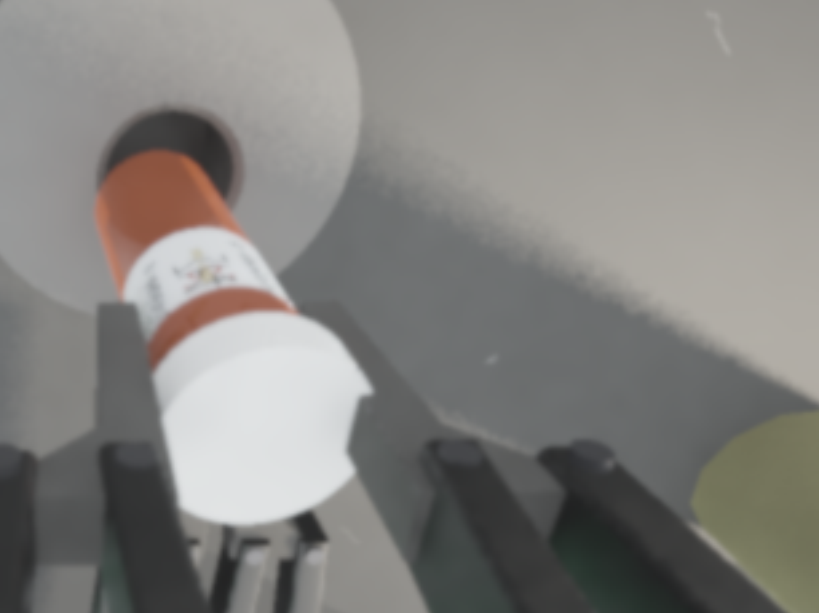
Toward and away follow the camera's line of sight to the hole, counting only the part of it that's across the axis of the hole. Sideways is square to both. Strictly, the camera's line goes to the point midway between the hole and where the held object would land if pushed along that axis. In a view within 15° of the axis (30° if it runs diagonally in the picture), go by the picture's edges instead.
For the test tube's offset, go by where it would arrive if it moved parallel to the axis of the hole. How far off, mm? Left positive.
5.8 mm
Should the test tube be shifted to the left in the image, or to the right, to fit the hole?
It should be shifted to the right.
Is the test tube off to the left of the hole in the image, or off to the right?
It's off to the left.
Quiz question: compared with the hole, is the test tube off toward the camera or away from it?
Away from it
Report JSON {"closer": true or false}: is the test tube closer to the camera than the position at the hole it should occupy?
{"closer": false}
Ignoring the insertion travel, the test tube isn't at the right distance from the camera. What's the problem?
It's too far from the camera.
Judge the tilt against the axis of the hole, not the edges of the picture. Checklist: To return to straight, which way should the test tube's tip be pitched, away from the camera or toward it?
The tip should be pitched 5.4° away from the camera.
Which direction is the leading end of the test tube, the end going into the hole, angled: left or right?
left
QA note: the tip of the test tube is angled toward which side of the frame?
Left
